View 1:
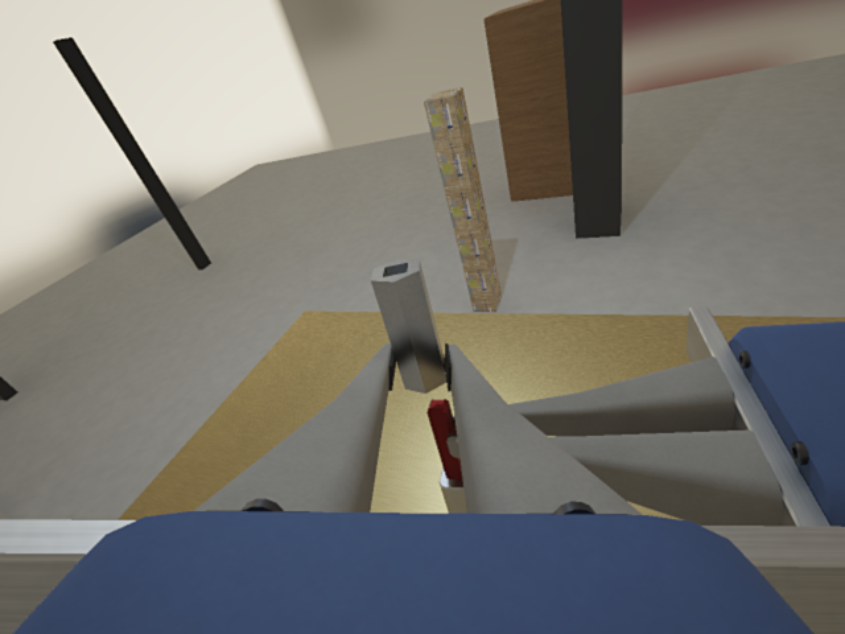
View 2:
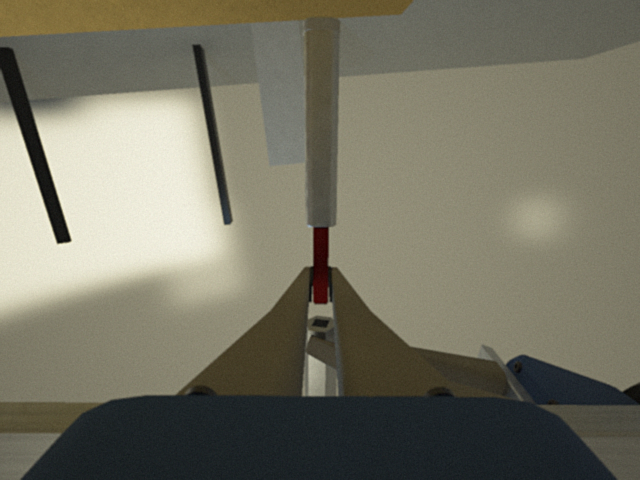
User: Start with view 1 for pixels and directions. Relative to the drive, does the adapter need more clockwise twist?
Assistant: Yes.

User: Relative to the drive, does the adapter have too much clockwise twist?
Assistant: No.

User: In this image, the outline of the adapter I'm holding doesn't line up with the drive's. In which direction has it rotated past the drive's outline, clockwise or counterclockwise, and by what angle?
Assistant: Counterclockwise, 14°.

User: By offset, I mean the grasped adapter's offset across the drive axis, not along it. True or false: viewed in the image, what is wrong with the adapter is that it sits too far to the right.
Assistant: False

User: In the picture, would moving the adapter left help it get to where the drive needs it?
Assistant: No

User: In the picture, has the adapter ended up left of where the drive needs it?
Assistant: Yes
